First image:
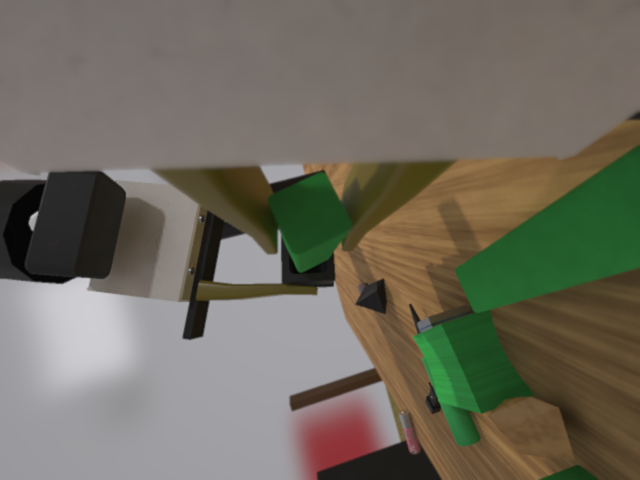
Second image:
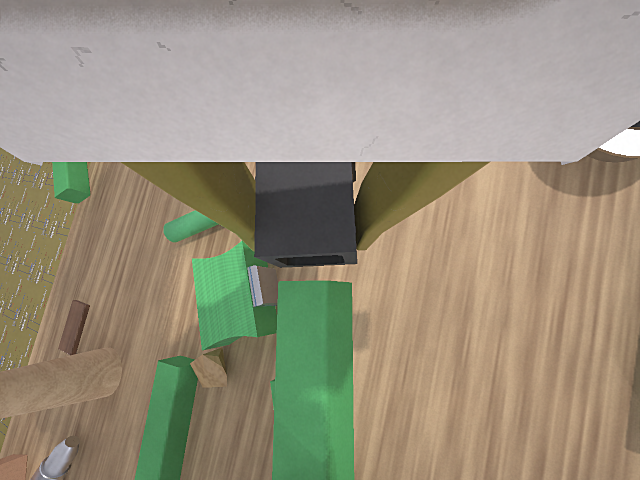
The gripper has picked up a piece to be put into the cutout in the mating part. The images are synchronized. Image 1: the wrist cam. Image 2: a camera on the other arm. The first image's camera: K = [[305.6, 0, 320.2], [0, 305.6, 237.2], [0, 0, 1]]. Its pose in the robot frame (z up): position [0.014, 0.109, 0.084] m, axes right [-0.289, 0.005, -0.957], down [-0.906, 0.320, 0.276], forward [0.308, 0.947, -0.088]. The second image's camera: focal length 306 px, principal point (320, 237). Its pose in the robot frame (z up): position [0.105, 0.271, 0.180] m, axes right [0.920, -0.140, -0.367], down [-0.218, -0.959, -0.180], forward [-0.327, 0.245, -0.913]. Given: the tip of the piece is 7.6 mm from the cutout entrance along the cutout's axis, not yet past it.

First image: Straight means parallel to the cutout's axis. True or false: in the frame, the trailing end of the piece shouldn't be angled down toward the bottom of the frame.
True
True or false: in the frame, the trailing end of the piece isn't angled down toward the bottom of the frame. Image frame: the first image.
False
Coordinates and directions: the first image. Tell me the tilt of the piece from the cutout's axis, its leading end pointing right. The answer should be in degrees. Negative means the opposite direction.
-1
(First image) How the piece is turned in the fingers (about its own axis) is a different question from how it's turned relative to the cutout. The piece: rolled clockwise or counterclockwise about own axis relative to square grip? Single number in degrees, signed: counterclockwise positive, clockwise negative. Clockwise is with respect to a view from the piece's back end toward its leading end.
24
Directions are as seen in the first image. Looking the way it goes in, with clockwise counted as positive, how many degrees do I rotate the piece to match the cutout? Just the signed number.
+24
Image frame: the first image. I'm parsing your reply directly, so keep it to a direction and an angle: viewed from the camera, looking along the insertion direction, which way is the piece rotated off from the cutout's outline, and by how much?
counterclockwise 24°
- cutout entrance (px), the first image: (307, 254)
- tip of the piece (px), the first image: (307, 250)
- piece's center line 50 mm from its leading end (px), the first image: (308, 235)
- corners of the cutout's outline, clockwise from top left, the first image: (288, 236), (325, 235), (327, 272), (289, 274)
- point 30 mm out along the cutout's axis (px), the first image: (306, 245)
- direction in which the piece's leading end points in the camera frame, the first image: [-0.05, 0.17, 0.98]
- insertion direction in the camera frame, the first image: [-0.03, 0.21, 0.98]
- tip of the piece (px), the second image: (316, 281)
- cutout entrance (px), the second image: (312, 261)
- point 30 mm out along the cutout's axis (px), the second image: (314, 347)
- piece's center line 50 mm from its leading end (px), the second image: (314, 434)
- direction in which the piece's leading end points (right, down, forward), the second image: [0.01, -0.98, 0.18]
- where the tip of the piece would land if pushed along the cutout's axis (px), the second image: (315, 260)
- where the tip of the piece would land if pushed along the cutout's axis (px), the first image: (307, 252)
